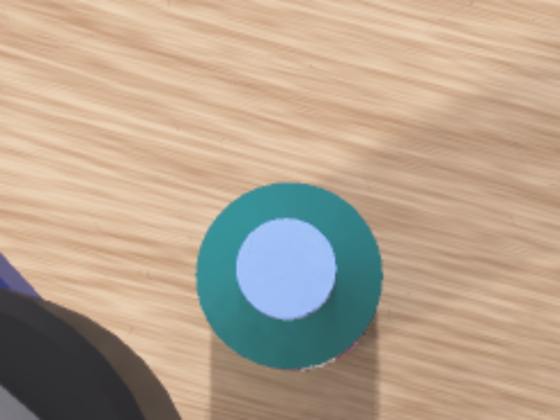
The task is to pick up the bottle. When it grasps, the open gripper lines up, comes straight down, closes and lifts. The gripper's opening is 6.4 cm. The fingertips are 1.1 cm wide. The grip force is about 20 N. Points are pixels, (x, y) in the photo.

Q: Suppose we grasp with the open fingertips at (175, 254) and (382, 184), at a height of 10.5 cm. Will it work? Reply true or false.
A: false
